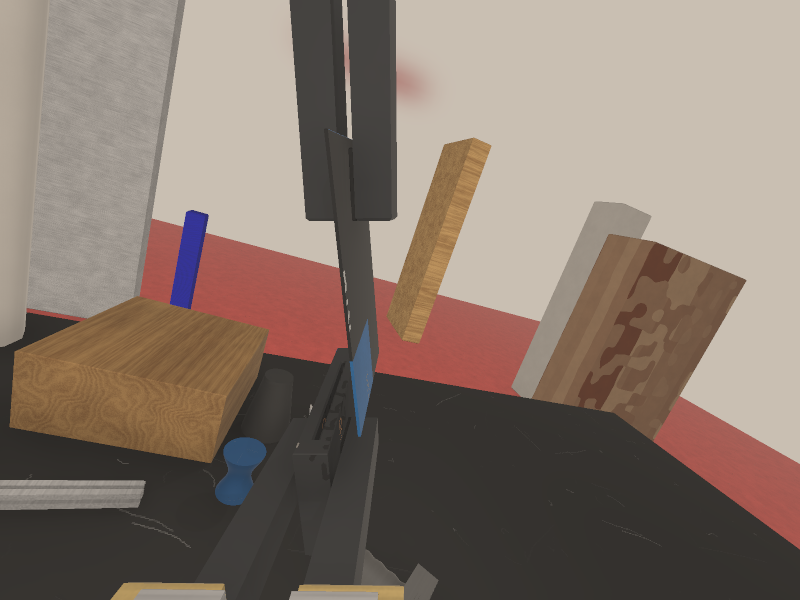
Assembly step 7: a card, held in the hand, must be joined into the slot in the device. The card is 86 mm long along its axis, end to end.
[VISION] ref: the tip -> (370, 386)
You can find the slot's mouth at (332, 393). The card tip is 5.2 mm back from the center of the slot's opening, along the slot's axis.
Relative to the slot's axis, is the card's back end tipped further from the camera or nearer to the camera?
nearer
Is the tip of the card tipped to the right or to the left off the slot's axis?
right
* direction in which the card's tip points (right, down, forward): [0.05, 0.94, 0.35]
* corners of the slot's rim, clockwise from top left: (341, 362), (345, 362), (319, 437), (314, 437)
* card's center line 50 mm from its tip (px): (358, 257)
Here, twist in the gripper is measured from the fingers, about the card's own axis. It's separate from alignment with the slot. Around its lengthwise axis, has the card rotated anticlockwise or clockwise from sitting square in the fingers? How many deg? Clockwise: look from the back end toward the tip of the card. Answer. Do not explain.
anticlockwise, 5 deg
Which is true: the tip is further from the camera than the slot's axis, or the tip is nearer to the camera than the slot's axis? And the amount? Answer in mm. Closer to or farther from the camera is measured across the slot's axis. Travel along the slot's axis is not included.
nearer, 7.1 mm
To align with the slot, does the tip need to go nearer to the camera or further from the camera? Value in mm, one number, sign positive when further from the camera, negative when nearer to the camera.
7.1
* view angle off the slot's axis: 59 deg
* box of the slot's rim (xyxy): [314, 362, 345, 437]
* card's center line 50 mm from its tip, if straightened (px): (364, 255)
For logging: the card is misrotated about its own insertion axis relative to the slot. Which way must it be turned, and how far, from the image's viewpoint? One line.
counterclockwise 2 degrees
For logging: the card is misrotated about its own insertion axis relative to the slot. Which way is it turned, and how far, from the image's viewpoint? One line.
clockwise 2 degrees
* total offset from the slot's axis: 16.4 mm
